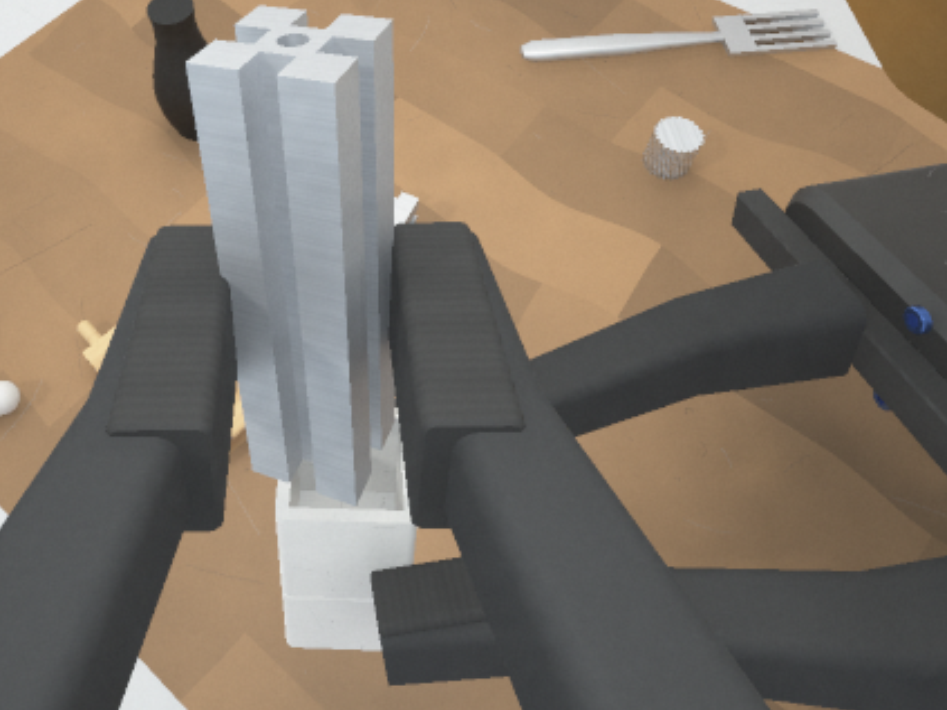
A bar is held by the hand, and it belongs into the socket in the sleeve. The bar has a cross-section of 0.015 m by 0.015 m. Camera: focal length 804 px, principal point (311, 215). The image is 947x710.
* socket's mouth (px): (347, 460)
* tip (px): (325, 445)
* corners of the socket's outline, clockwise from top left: (296, 415), (399, 417), (404, 510), (288, 507)
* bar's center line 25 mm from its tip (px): (314, 309)
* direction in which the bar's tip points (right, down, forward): [0.06, 0.82, 0.57]
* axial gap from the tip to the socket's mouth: 10.6 mm
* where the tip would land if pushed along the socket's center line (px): (326, 490)

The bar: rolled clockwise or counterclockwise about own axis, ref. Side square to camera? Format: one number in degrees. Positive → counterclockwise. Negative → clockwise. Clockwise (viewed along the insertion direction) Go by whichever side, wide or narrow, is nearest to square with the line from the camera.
-27.1

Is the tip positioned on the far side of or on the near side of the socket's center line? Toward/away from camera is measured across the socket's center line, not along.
near side

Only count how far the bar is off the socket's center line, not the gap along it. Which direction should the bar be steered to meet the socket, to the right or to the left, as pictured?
It should be steered to the right.

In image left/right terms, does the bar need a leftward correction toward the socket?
No

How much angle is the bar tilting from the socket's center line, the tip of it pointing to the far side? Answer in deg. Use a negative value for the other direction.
-1.8

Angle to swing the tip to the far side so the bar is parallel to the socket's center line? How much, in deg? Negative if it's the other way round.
+1.8

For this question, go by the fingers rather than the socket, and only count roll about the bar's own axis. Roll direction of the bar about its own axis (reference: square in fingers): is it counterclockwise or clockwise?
clockwise

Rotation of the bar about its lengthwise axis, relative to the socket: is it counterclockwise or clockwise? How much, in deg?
clockwise, 21.4 degrees

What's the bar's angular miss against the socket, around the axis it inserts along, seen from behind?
21.4 degrees clockwise

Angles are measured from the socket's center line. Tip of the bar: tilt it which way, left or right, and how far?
2.3° to the left

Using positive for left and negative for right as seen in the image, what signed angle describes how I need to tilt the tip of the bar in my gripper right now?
2.3°
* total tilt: 2.9 degrees
